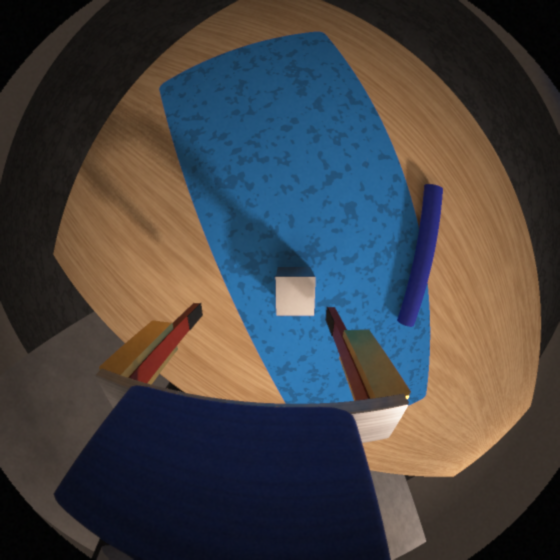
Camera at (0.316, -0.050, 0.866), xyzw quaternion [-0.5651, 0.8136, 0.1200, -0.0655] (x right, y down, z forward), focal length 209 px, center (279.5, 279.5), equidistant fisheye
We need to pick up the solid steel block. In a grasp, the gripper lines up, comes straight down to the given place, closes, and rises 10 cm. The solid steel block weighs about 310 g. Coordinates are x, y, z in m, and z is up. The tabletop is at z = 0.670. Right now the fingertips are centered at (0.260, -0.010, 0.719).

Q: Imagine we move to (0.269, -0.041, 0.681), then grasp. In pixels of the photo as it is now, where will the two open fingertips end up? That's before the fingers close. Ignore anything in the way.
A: (240, 273) and (346, 276)

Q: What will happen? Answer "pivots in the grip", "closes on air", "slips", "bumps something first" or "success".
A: success

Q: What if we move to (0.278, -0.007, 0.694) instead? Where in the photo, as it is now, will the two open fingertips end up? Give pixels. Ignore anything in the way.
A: (201, 281) and (312, 284)

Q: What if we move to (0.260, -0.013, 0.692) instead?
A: (215, 296) and (323, 299)
